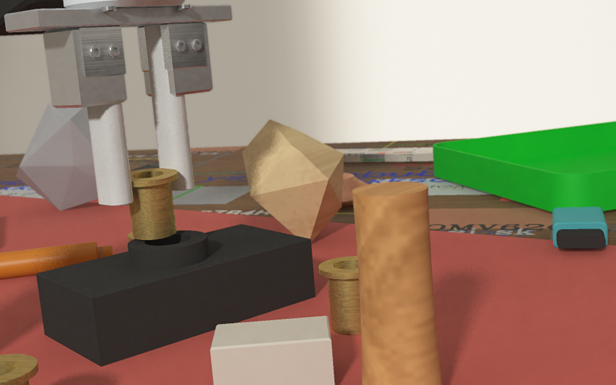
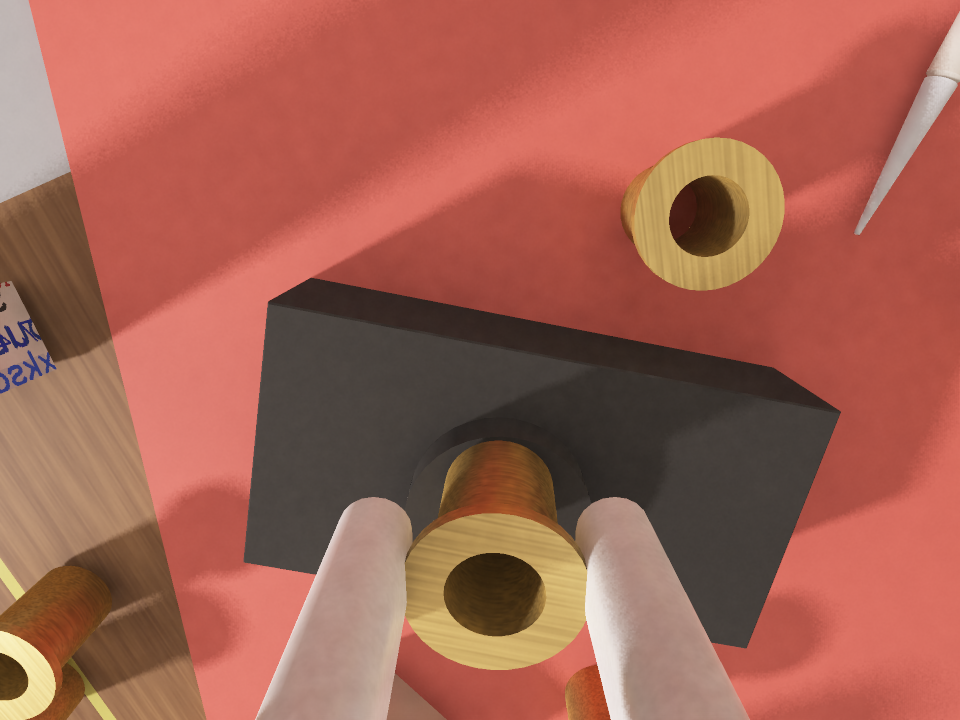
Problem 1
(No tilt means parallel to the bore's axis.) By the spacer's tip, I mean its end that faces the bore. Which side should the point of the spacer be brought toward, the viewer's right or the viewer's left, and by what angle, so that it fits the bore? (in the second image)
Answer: The viewer's left, 2°
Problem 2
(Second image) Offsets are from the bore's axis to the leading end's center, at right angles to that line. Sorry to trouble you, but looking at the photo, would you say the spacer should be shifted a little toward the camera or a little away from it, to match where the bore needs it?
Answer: away
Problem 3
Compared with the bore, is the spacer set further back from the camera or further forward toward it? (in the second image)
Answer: Further forward
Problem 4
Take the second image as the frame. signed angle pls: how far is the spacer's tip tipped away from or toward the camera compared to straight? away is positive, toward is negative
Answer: -2°
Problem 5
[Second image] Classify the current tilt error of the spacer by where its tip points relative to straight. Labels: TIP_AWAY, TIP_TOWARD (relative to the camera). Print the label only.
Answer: TIP_TOWARD
